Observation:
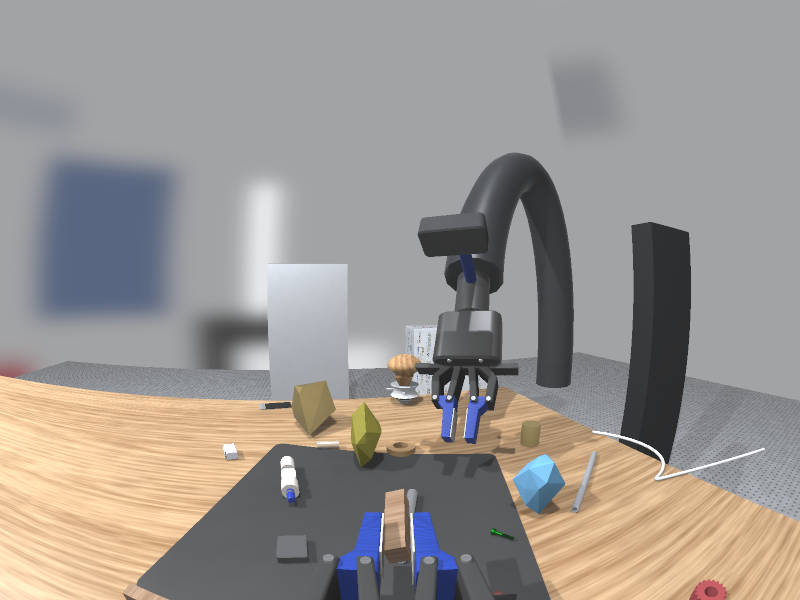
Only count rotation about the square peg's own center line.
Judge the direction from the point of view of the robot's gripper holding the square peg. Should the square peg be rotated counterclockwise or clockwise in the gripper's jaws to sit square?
Clockwise
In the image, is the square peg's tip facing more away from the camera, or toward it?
Away
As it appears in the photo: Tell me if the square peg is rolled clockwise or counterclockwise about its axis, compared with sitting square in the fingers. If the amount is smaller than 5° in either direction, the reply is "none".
Counterclockwise
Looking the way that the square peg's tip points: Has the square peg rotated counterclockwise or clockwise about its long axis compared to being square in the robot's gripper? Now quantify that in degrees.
Counterclockwise, 17°
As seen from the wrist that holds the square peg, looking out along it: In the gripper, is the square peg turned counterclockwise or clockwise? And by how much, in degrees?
Counterclockwise, 17°
